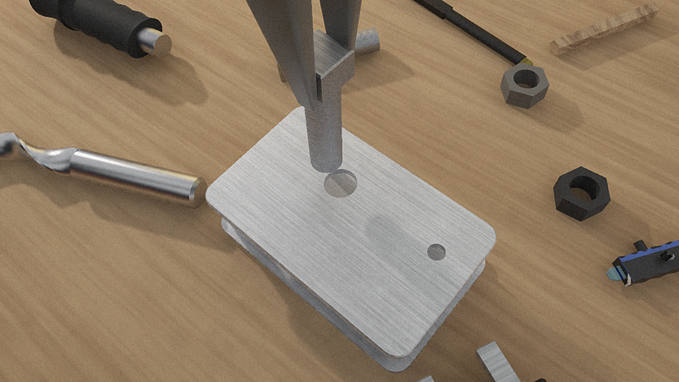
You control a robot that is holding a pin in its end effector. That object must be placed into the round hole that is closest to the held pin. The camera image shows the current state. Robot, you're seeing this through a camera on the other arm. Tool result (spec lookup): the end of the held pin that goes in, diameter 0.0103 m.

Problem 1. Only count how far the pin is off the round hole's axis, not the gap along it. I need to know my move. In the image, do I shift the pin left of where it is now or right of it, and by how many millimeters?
Right of it, 3.4 mm
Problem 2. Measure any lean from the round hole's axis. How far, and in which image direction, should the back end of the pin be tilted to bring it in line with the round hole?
3° to the left
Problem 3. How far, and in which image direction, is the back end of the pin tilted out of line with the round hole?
3° to the right
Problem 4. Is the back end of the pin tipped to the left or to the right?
right
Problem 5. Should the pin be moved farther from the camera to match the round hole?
No
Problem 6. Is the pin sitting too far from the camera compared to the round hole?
Yes
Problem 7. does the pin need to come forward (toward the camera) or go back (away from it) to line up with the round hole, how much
forward, 2.9 mm
